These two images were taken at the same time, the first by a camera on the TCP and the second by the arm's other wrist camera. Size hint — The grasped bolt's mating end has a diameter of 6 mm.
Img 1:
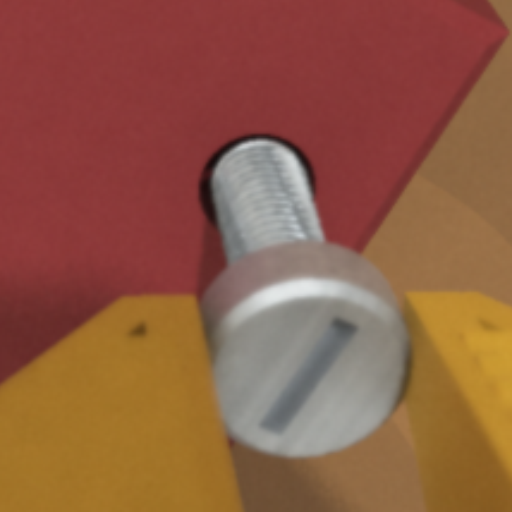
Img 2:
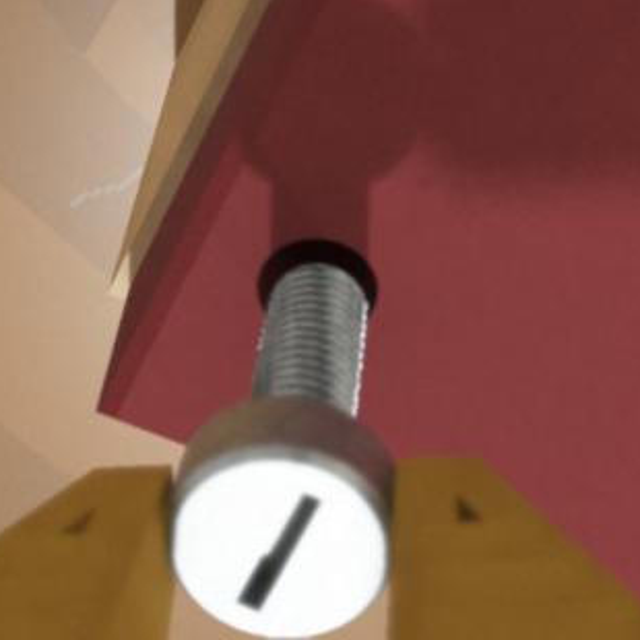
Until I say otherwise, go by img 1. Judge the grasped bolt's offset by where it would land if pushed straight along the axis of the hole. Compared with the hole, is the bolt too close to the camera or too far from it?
Too close
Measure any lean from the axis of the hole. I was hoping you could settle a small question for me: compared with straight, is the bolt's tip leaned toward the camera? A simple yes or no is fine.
Yes
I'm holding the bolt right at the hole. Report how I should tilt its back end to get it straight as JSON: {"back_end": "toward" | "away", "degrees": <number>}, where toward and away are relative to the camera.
{"back_end": "toward", "degrees": 5}
